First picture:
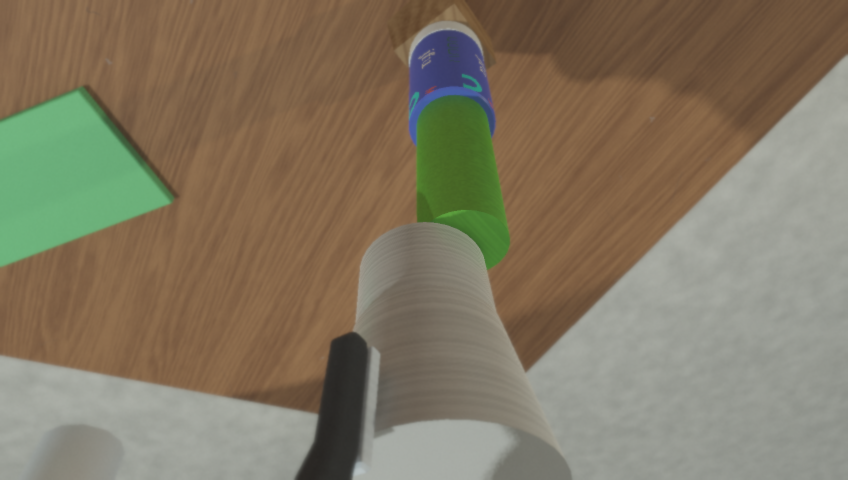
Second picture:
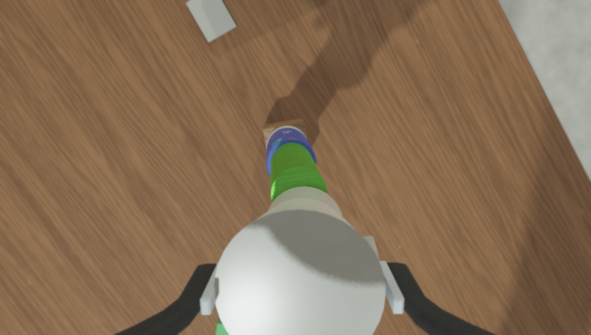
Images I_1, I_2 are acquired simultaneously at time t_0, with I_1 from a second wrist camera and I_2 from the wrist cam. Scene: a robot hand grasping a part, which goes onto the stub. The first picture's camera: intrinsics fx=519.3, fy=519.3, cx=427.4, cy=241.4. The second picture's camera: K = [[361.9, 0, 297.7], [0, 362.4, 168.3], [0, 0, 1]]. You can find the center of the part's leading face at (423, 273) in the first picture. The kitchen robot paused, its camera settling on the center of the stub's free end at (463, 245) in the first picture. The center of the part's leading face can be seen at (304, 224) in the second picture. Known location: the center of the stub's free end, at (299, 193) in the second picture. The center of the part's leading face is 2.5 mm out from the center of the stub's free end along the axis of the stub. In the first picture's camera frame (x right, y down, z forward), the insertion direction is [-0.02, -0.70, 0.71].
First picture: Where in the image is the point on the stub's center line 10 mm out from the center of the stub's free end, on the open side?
(466, 275)
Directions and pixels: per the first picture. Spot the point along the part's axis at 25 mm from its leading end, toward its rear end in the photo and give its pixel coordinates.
(428, 349)
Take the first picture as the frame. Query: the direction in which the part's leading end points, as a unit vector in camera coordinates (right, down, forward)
[-0.05, -0.59, 0.81]
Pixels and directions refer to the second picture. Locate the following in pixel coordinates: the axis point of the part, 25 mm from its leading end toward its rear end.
(302, 246)
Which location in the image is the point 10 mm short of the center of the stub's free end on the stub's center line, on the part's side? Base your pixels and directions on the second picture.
(301, 202)
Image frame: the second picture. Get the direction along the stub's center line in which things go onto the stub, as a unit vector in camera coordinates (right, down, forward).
[-0.08, -0.25, 0.97]
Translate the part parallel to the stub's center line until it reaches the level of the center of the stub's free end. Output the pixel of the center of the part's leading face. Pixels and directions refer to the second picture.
(303, 221)
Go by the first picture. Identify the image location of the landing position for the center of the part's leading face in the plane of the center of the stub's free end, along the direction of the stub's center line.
(422, 266)
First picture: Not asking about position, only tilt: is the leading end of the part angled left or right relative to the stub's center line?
left
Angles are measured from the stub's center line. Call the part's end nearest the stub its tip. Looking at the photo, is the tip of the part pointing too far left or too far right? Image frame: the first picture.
It's pointing too far left.
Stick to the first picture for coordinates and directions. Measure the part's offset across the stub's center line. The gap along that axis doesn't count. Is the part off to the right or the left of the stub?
It's off to the left.
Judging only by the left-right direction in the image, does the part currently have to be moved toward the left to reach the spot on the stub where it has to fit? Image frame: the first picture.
No
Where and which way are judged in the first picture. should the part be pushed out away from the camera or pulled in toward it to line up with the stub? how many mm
pulled in toward the camera, 6.9 mm
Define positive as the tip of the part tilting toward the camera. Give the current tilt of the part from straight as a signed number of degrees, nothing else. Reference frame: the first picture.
-8
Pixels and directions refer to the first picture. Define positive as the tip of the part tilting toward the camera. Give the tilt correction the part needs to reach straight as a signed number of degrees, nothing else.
8
